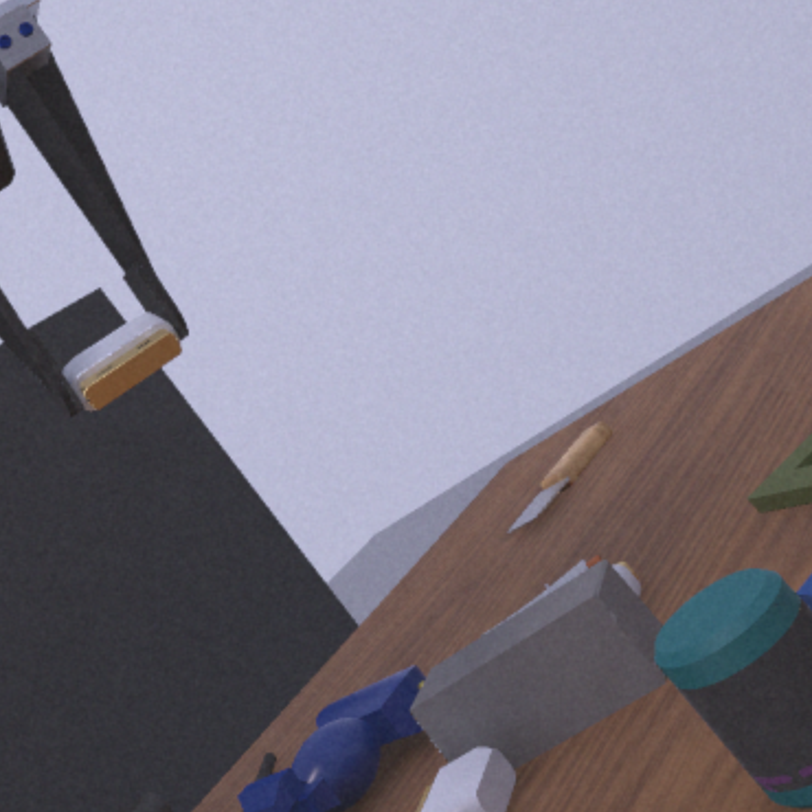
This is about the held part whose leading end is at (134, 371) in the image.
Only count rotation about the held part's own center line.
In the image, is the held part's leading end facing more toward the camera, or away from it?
Toward
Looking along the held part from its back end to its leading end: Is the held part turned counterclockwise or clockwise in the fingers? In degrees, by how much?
Clockwise, 0.3 degrees
